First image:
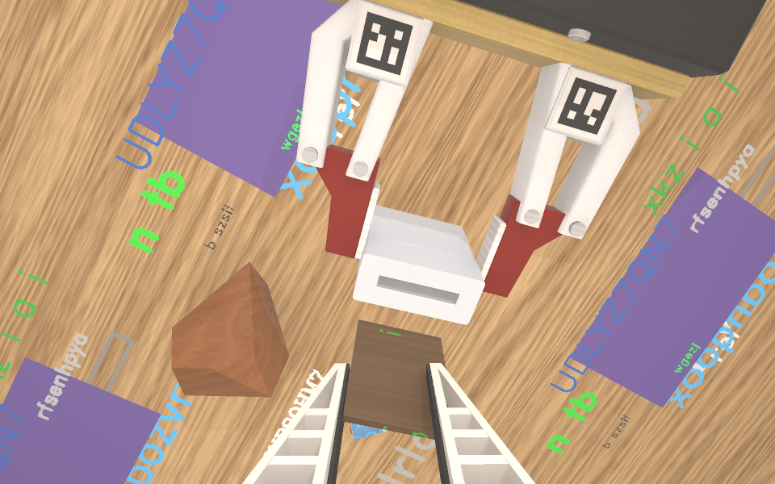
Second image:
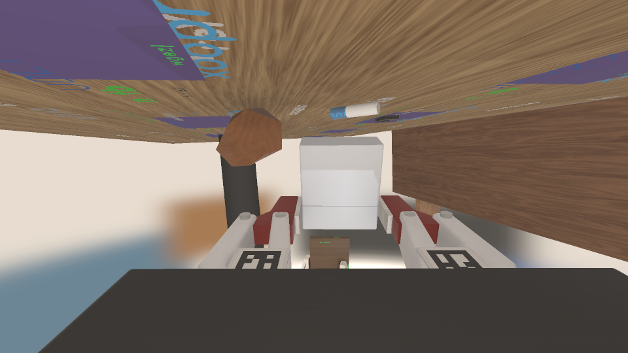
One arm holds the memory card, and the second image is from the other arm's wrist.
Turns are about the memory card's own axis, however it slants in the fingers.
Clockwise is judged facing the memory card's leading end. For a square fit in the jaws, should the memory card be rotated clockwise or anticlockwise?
Clockwise
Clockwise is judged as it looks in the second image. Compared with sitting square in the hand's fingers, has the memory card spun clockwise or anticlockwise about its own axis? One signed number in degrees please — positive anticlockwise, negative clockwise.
15
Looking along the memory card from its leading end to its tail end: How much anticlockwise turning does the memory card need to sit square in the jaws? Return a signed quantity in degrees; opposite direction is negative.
-15
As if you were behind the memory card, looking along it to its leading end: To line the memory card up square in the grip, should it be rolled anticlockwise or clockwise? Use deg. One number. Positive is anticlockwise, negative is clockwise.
15
